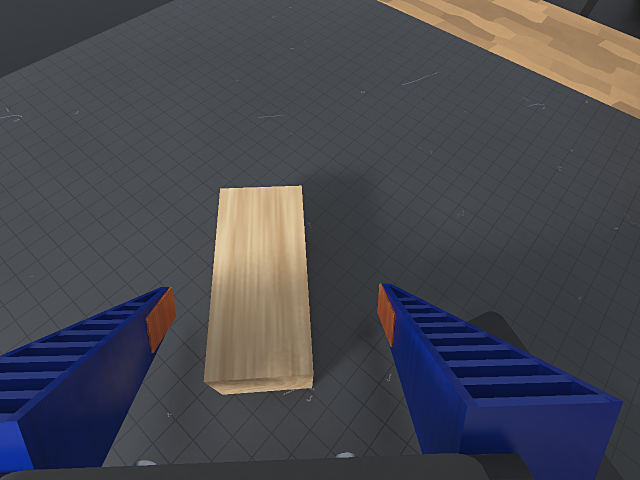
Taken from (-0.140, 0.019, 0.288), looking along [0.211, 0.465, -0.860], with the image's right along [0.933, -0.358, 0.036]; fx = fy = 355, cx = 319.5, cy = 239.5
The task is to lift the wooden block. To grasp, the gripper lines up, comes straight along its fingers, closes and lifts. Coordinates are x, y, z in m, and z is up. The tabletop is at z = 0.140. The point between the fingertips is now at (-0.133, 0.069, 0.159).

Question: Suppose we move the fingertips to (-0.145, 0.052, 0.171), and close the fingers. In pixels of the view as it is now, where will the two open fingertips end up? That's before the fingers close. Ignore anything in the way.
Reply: (133, 348) and (375, 342)

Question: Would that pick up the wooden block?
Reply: Yes.

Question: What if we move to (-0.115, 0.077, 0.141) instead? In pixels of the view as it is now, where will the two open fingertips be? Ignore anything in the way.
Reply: (227, 288) and (401, 285)
